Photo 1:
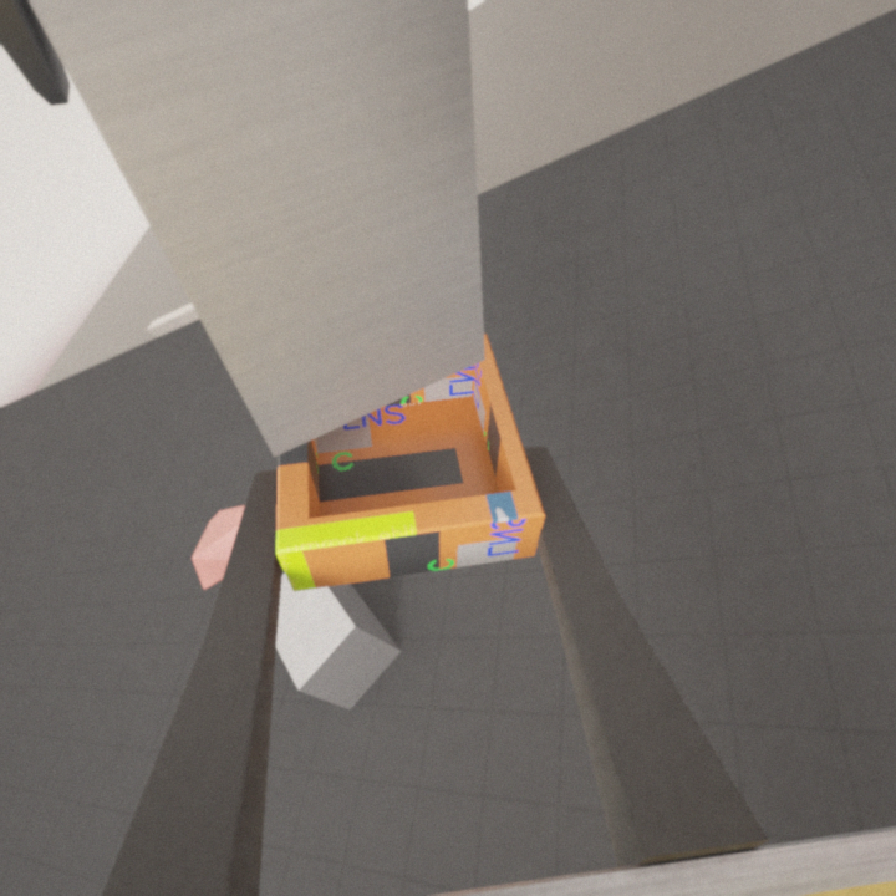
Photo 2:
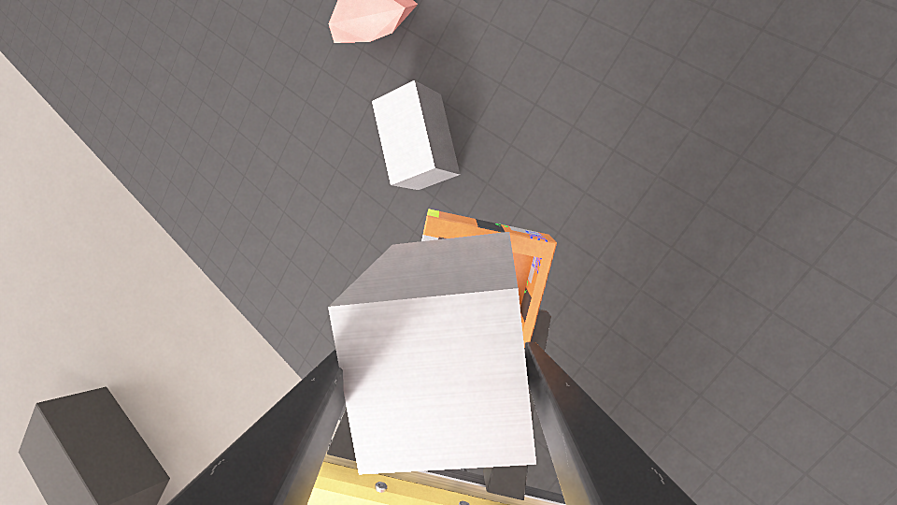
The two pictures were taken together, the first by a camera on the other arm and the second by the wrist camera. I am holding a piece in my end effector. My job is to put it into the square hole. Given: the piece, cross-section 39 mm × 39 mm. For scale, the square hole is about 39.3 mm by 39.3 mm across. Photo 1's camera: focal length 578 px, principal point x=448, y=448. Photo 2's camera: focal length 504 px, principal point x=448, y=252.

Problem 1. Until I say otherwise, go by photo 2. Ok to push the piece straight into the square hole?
No. Swing the piece's back end 5.3 degrees right, pivoting on its tip. Twist it 19.5 degrees clockwise, as seen from its back end. Move the piece 7.5 mm right and 8.5 mm away from the camera. Then push it straight in.

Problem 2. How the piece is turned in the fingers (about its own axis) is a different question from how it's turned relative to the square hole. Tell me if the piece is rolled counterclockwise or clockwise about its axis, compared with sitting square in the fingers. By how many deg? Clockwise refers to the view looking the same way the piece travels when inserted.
counterclockwise, 8.8 degrees
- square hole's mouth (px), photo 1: x=402, y=426
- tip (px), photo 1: x=340, y=340
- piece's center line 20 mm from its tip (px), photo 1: x=310, y=244
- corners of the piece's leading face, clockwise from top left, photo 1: x=211, y=323, x=389, y=253, x=485, y=359, x=274, y=456
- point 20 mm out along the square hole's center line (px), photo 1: x=396, y=354
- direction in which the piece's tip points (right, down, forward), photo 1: [0.08, 0.61, 0.79]
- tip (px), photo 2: x=457, y=294
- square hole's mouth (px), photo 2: x=478, y=297
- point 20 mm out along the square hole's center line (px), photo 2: x=482, y=315
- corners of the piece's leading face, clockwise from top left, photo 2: x=392, y=244, x=509, y=231, x=521, y=344, x=409, y=353
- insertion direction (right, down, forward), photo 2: [0.00, -0.23, 0.97]
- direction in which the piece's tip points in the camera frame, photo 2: [0.09, -0.21, 0.97]
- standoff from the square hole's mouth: 20.0 mm
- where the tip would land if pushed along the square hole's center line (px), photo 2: x=456, y=278
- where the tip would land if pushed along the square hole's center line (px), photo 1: x=352, y=413

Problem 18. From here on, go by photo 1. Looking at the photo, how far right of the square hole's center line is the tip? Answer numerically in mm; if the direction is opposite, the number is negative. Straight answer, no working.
-9.9

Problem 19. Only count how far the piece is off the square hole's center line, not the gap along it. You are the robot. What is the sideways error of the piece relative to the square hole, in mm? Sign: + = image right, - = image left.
-9.9 mm

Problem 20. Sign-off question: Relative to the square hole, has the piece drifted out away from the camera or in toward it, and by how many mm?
Out away from the camera, 5.4 mm

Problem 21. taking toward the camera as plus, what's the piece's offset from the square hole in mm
-5.4 mm
